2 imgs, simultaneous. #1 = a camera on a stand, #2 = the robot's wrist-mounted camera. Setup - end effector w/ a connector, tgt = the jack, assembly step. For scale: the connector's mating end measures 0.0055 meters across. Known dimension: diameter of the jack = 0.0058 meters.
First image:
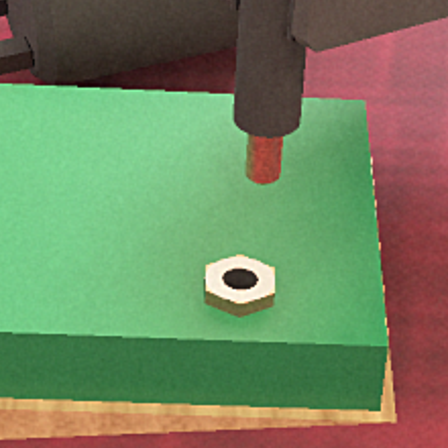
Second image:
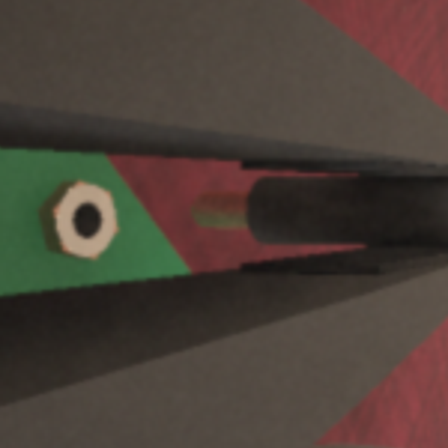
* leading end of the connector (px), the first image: (262, 177)
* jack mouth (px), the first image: (240, 279)
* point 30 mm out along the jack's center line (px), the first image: (250, 124)
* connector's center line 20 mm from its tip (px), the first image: (270, 68)
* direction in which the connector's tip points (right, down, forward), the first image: [-0.08, 0.81, 0.58]
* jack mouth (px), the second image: (87, 220)
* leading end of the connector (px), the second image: (200, 209)
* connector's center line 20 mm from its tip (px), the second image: (322, 210)
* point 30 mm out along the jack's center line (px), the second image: (263, 222)
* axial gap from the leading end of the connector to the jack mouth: 20.4 mm
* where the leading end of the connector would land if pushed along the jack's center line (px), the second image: (80, 208)
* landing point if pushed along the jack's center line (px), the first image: (254, 280)
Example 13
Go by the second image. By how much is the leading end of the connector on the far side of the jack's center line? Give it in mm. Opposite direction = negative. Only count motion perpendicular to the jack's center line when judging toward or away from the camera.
-1.5
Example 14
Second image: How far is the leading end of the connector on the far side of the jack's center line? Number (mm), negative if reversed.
-1.5
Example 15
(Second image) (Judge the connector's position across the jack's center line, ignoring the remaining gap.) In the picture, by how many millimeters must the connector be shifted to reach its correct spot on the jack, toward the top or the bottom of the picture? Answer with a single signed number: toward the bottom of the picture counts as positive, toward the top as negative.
+1.9 mm
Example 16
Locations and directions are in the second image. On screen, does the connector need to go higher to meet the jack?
No
